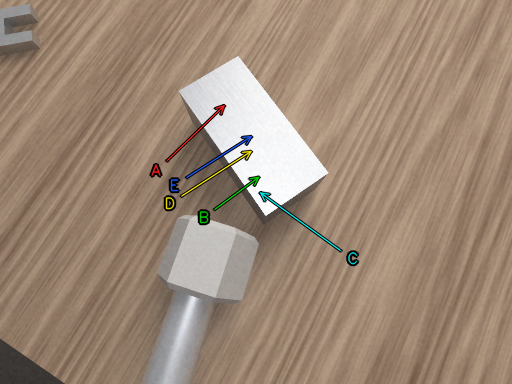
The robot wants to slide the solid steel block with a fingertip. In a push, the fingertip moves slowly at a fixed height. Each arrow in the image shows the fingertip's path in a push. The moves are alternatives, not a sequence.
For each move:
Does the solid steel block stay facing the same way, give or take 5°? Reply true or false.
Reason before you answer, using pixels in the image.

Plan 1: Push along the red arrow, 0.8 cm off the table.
Center of mass: (251, 143)
Path: (166, 160) to (224, 105)
Looking along the push, its line passes 3.5 cm left of the center of mass.
Pushing on the left turns it clockwise.
Answer: false

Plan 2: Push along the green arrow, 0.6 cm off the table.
Center of mass: (251, 143)
Path: (214, 209) to (258, 177)
Looking along the push, its line passes 1.7 cm right of the center of mass.
Pushing on the right turns it counterclockwise.
Answer: false
